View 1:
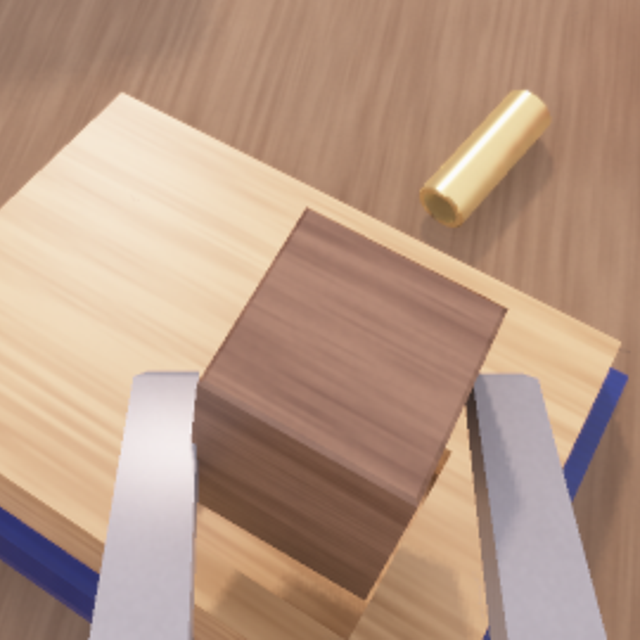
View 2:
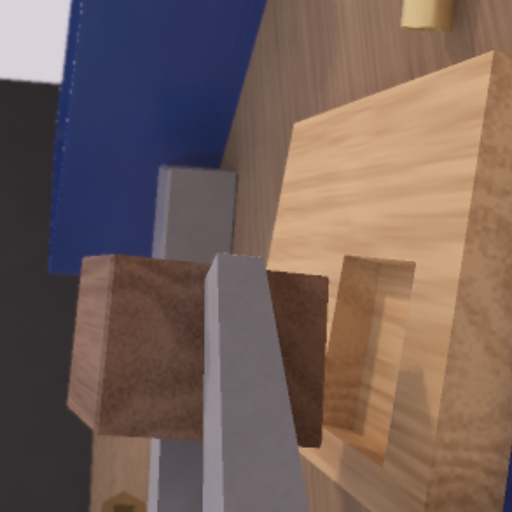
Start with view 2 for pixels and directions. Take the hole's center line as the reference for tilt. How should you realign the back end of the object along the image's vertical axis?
Tilt it up
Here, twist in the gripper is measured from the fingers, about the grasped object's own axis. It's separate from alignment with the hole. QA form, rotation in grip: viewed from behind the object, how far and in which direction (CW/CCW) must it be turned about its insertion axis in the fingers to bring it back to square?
28° CCW
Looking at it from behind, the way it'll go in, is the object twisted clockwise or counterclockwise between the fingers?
clockwise
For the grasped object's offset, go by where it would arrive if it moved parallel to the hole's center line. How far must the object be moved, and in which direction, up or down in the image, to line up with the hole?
2.6 mm up
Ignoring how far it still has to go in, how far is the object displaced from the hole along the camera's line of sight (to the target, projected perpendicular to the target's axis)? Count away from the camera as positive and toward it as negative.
-2.2 mm
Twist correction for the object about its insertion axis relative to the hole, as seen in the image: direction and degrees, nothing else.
clockwise 4°
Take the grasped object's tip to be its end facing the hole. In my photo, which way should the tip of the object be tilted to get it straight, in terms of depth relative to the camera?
Toward the camera
